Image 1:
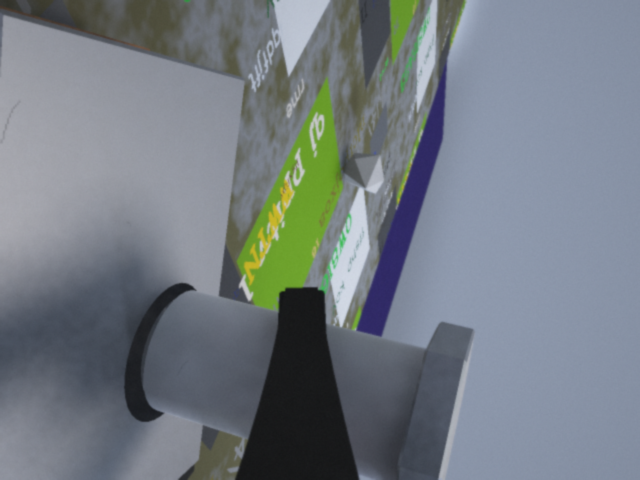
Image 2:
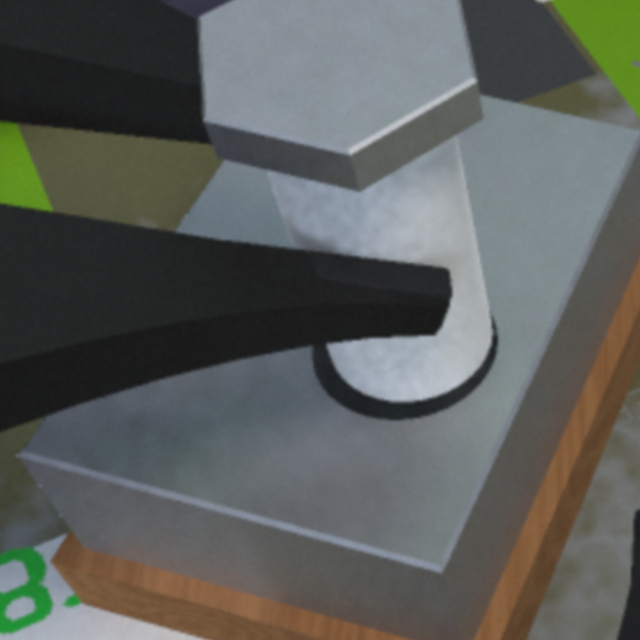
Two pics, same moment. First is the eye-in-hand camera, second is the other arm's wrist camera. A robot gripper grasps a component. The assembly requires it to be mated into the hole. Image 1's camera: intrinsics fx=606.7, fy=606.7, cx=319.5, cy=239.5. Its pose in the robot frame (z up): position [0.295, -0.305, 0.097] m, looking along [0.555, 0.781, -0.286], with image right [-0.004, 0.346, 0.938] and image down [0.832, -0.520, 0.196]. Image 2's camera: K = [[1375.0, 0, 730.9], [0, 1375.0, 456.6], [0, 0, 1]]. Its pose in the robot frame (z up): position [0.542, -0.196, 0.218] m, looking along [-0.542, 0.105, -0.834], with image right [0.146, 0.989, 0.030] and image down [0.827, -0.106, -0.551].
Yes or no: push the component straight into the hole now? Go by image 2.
Yes. It's lined up and straight, so slide it straight in.
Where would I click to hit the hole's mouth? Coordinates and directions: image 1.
(168, 351)
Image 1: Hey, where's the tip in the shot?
(171, 347)
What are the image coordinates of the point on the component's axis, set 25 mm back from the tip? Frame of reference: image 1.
(274, 376)
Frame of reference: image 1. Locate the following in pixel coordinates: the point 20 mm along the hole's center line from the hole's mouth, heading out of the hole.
(249, 374)
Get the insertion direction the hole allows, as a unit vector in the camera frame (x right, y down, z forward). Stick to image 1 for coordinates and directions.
[-0.94, -0.20, 0.29]
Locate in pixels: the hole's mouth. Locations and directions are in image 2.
(405, 345)
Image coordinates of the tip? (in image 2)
(413, 343)
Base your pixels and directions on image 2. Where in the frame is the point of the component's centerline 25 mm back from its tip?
(387, 243)
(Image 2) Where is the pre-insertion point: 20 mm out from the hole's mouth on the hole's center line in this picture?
(384, 266)
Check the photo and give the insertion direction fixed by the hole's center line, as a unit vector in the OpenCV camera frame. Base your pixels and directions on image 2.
[-0.03, 0.55, 0.83]
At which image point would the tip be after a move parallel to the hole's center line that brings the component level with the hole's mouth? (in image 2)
(413, 344)
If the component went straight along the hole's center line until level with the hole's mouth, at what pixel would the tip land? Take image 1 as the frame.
(171, 347)
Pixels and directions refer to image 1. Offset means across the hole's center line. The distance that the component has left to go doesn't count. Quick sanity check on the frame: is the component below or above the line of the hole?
Above
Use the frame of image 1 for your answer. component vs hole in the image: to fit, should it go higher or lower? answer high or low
low
